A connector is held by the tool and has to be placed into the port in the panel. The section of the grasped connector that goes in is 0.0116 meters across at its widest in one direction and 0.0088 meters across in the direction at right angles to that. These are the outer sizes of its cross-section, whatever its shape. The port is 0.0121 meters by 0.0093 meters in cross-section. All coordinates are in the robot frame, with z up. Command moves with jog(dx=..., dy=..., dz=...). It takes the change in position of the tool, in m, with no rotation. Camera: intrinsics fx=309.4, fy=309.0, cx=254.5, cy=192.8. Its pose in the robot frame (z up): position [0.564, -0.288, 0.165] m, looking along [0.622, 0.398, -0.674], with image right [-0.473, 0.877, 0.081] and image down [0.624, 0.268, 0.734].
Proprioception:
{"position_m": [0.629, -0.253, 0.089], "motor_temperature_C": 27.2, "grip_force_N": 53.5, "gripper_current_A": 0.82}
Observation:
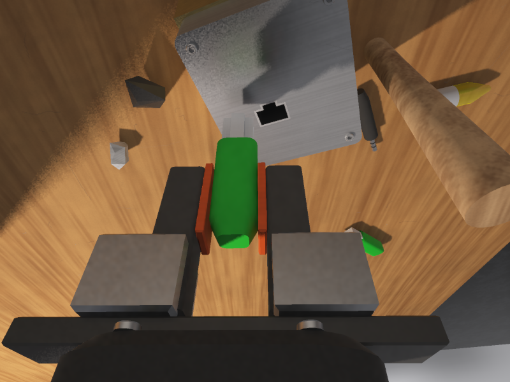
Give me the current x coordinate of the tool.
0.629
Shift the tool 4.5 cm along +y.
jog(dx=0.000, dy=0.045, dz=0.000)
